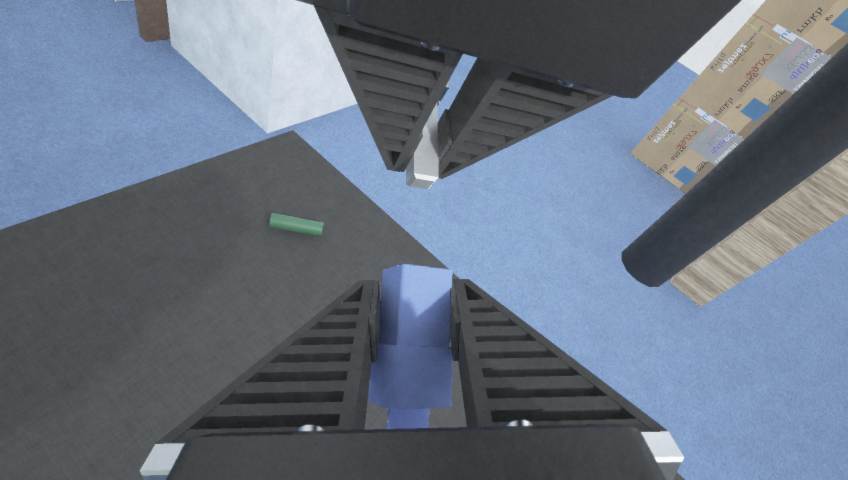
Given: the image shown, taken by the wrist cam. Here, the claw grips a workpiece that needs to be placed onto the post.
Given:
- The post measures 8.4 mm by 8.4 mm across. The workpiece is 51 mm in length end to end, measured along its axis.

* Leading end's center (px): (416, 269)
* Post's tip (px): (421, 183)
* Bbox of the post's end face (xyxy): [409, 178, 434, 189]
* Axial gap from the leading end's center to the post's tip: 29.8 mm
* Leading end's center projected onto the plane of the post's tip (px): (416, 179)
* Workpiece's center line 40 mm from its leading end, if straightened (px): (416, 414)
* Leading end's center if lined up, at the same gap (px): (422, 272)
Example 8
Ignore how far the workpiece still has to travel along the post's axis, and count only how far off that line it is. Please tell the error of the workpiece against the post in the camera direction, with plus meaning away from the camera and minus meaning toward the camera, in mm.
-3.3 mm
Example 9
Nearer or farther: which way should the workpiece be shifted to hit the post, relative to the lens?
Farther
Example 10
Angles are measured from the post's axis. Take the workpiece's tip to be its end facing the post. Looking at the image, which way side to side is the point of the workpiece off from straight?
Right
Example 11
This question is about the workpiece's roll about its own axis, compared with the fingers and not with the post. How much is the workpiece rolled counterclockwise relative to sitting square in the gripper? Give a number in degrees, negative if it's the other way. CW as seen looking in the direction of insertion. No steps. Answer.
-25
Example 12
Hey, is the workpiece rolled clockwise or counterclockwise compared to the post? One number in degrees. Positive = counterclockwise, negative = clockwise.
-6
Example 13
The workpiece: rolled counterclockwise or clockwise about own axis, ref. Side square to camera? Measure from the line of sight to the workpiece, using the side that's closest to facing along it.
Clockwise
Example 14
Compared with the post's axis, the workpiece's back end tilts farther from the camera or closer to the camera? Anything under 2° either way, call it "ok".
Farther
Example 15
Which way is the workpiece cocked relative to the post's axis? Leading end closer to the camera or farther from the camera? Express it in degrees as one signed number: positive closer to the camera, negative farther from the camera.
7
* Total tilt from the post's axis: 7°
